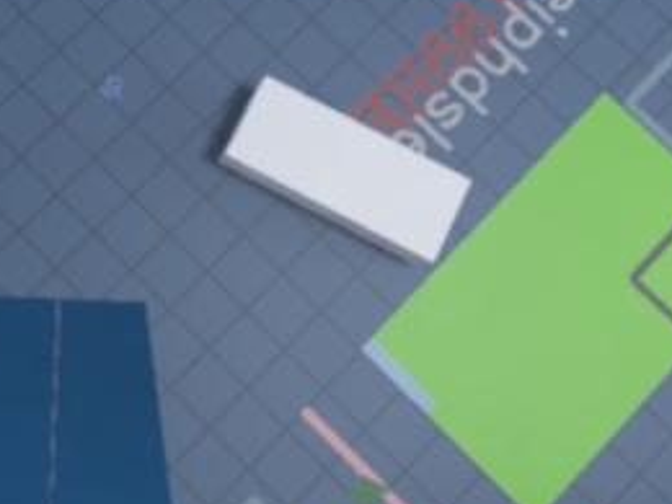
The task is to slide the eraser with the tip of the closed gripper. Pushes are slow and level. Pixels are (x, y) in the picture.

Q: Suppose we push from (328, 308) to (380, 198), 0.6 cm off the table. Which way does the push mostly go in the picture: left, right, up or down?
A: up

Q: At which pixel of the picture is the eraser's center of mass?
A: (341, 170)

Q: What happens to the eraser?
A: It slides, and turns counterclockwise by about 30° (seen from above).
